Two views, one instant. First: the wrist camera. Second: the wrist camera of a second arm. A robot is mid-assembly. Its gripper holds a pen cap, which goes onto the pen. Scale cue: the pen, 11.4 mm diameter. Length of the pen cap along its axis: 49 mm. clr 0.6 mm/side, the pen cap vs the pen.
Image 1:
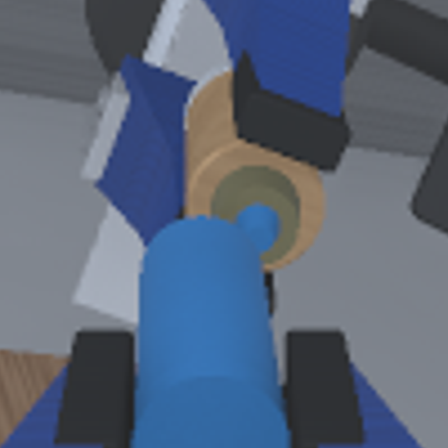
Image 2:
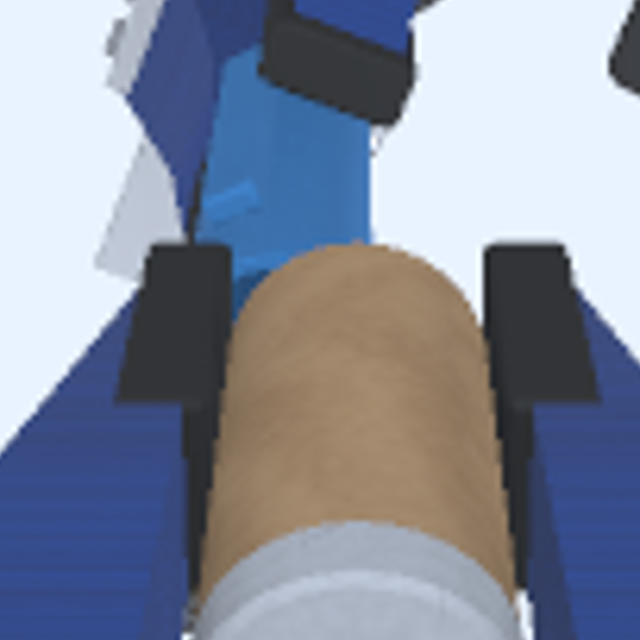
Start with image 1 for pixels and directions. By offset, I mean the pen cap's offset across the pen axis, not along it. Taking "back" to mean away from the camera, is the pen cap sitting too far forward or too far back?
too far back
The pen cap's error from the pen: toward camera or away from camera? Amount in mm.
Away from camera, 3 mm.
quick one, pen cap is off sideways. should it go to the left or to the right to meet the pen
to the right
